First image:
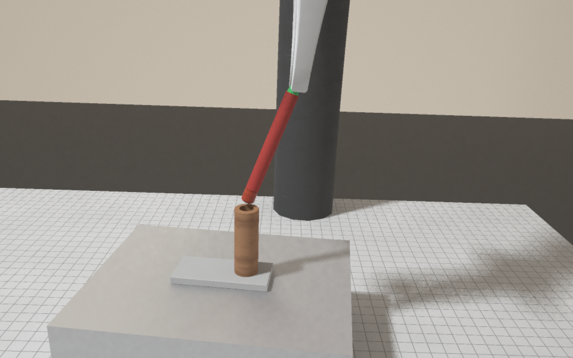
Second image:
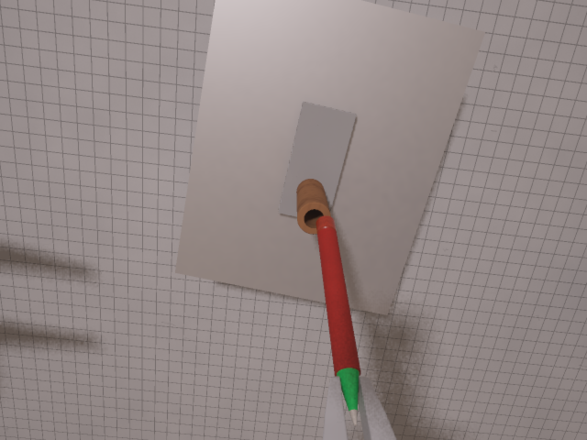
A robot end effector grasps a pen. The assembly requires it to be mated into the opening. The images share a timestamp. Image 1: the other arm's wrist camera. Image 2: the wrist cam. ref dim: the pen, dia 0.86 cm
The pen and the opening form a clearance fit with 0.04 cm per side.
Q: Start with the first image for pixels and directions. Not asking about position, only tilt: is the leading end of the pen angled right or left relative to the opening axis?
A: Left
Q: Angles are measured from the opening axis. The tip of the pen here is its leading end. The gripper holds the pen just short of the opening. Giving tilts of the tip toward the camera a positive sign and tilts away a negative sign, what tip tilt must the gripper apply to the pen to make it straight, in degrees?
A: -4°
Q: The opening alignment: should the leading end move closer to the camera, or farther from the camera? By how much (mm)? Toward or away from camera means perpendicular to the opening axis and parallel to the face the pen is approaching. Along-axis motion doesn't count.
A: Closer, 5 mm
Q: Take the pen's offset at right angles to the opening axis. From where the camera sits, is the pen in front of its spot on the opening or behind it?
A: behind
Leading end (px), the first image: x=246, y=201
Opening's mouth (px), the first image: x=246, y=208
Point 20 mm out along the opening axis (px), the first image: x=246, y=178
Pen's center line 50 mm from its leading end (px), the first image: x=276, y=131
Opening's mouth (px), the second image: x=314, y=218
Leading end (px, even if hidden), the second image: x=325, y=221
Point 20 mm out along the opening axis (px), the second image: x=316, y=234
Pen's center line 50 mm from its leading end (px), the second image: x=338, y=309
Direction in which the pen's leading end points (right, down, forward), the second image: [-0.04, -0.65, 0.76]
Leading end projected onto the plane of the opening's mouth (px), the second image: x=324, y=219
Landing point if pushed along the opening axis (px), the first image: x=246, y=205
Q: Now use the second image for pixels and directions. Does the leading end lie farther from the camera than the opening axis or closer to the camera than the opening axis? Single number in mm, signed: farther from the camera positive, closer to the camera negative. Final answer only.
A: 1
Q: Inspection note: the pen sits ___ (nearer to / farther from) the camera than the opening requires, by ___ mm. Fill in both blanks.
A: Farther from, 1 mm
